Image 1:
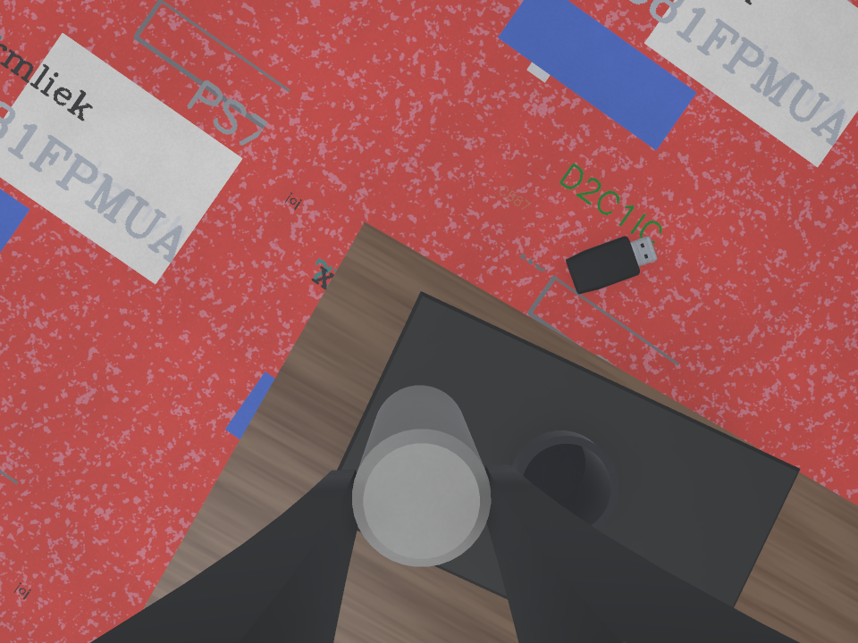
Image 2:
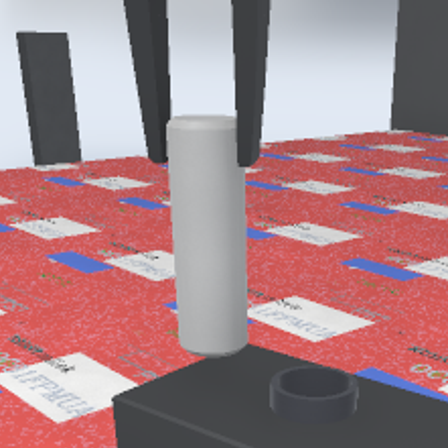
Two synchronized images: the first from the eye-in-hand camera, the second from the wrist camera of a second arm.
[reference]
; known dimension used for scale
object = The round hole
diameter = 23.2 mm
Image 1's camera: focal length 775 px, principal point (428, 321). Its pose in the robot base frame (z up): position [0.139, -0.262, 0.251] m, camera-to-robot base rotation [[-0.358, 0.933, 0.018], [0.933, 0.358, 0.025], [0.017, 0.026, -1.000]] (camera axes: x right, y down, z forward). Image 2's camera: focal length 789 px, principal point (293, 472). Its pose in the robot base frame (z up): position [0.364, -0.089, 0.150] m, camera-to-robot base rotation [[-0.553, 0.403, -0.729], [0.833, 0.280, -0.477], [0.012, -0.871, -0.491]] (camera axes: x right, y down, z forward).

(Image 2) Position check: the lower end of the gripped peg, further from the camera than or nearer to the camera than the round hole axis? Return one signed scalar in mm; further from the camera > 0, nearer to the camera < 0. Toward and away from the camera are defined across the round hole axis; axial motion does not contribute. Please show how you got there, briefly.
Image 2: leading end at (213, 346), round hole at (314, 381)
Image 1: leading end at (419, 429), round hole at (566, 488)
Let g be the gap along the axis, d the offset away from image 2's camera, and s the offset to the right in image 2
s ≈ -32.4 mm
In image 2 it looks 10.8 mm out along the axis: 0.92 g + 0.39 d + 0.03 s = 10.8
In image 1 it looks -33.5 mm out along the axis: 0.3 g - 0.87 d + 0.39 s = -33.5
Solving: g = 2.3 mm, d = 24.8 mm
So: +24.8
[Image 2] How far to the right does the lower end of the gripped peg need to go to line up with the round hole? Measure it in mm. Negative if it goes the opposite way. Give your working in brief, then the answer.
Leading end at (213, 346), round hole at (314, 381)
Gap along the axis ≈ 2.3 mm
Pushed straight in, it lands at (214, 353)
Its miss has a component of 99.8 px to the left
Scale that way ≈ 3.08 px/mm
Offset = 99.8 / 3.08 = 32.4 mm
So: +32.4
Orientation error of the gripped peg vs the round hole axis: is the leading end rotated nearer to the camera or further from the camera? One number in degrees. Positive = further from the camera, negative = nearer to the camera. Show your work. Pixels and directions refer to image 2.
If it were straight, the gripped peg would be seen about 70° from end-on
It's seen about 70° from end-on
Its back end leans 70 - 70 = 0°
So: 0
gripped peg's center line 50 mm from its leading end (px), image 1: (420, 473)
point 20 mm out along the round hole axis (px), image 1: (582, 509)
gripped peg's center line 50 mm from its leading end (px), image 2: (207, 190)
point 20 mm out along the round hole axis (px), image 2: (316, 319)
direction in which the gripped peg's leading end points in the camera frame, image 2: [-0.01, 0.87, 0.49]
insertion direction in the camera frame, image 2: [-0.01, 0.87, 0.49]
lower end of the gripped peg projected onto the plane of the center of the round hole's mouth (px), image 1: (419, 428)
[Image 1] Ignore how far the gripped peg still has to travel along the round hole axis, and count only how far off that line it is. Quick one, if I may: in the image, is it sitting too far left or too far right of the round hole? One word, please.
left
